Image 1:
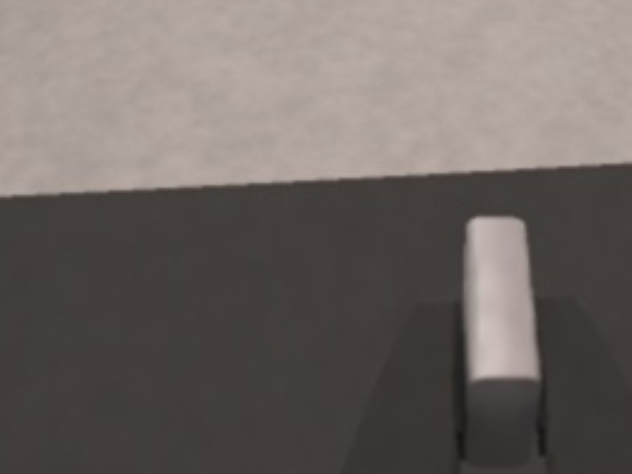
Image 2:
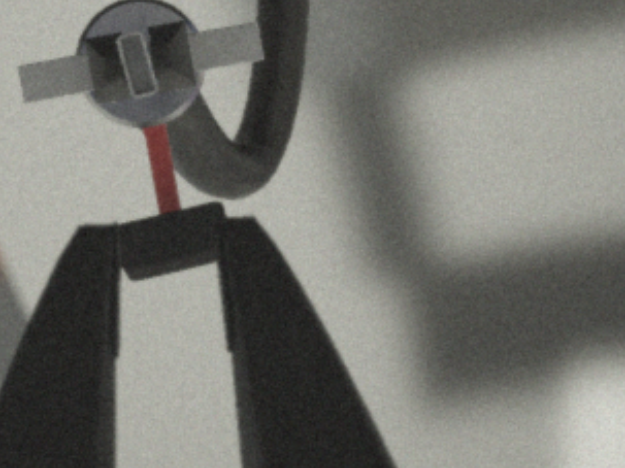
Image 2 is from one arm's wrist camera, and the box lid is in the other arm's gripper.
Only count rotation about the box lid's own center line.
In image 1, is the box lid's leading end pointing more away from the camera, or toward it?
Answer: away
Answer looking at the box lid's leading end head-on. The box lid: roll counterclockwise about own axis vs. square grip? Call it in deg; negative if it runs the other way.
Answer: 5
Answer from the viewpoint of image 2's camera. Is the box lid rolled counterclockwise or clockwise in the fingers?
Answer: counterclockwise
